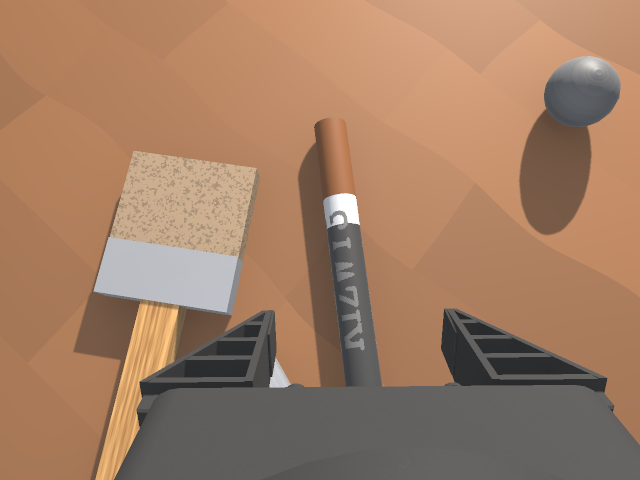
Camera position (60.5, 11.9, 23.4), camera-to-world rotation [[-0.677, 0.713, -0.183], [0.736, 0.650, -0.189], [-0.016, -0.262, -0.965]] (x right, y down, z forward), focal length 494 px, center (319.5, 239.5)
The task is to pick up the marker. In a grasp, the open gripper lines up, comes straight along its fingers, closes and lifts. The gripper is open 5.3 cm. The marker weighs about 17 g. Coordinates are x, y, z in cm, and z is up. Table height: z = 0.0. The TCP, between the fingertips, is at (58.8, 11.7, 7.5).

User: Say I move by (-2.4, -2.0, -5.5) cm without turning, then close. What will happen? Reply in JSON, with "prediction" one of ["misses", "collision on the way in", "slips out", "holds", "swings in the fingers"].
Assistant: {"prediction": "slips out"}

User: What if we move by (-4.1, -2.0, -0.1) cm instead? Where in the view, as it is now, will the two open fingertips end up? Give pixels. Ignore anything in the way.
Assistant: (315, 201) and (470, 199)

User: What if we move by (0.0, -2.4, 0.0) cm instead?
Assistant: (222, 280) and (384, 278)
